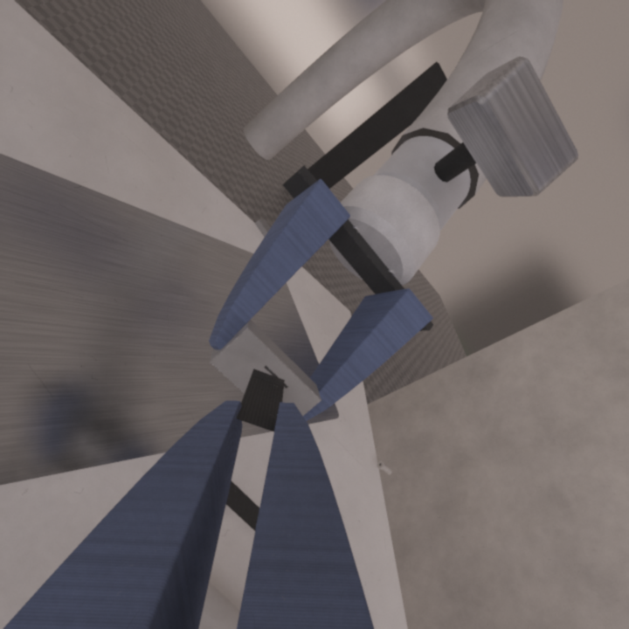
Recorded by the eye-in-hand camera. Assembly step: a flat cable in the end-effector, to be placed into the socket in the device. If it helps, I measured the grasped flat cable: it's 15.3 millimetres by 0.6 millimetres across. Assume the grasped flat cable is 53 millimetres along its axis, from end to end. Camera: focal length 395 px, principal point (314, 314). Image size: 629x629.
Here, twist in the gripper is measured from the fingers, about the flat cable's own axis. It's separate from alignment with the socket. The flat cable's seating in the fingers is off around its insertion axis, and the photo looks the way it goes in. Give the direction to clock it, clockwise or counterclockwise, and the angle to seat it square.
counterclockwise, 20°
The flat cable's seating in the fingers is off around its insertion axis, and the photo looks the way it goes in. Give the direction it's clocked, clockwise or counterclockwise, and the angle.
clockwise, 20°
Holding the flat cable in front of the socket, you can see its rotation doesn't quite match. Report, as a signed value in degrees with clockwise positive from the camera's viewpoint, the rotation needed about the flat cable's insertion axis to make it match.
+27 degrees
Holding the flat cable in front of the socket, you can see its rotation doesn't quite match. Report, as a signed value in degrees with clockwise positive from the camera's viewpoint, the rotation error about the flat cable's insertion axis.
-27 degrees
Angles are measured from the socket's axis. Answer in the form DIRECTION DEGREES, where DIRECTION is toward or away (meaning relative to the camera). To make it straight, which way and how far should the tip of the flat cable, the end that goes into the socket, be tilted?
toward 7
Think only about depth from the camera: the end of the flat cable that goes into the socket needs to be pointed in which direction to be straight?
Toward the camera
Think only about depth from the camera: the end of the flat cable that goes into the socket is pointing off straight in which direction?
Away from the camera
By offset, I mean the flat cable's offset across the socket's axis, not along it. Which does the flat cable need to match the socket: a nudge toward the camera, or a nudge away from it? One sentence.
It needs a nudge away from the camera.
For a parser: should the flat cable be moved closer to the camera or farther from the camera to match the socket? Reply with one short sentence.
It should be moved farther from the camera.
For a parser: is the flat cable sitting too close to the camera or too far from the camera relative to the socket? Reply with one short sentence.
It is too close to the camera.
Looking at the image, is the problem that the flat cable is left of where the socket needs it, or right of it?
It's left of it.
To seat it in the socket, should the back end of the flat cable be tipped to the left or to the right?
right
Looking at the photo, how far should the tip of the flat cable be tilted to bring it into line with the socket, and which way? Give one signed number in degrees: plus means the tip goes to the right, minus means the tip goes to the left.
-5°
